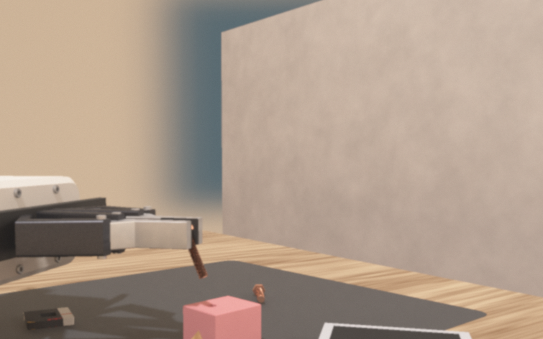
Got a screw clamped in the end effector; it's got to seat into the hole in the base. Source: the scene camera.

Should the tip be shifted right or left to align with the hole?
Right

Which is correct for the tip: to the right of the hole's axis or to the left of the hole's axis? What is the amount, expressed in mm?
3.7 mm left

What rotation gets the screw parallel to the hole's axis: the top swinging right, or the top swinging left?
Right

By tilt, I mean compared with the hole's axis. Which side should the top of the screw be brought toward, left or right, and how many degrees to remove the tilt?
Right, 21°

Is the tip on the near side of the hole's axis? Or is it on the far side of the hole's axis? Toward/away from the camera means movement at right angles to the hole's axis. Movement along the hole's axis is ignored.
Near side

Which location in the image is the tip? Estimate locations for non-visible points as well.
(203, 277)

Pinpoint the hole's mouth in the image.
(211, 305)

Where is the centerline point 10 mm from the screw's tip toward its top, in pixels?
(196, 258)

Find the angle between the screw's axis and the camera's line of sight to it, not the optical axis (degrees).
81

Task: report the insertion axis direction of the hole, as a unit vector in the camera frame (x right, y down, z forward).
[0.00, 1.00, 0.07]

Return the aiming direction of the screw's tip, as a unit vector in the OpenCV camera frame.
[0.36, 0.93, 0.06]

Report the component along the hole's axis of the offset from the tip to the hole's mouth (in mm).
16.5

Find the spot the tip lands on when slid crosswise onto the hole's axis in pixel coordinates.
(211, 273)
